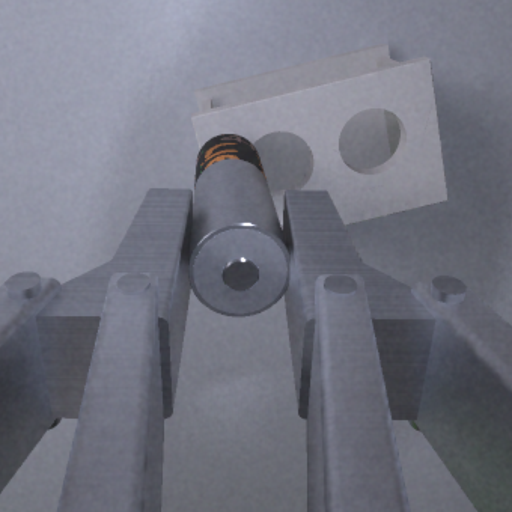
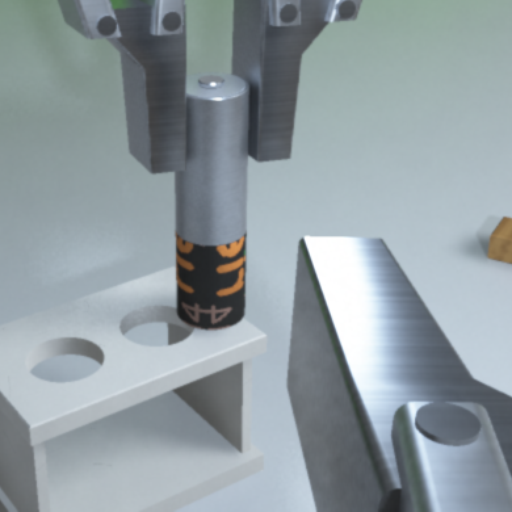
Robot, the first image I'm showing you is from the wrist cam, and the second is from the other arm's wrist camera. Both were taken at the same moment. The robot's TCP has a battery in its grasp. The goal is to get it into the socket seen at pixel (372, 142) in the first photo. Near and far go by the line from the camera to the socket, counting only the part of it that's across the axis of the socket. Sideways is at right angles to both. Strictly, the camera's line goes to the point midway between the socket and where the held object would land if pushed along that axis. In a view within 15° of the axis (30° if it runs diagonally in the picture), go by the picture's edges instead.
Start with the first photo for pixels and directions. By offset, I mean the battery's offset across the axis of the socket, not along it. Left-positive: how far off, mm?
39.3 mm
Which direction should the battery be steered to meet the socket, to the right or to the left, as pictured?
It should be steered to the right.
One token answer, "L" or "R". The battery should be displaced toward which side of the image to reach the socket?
R
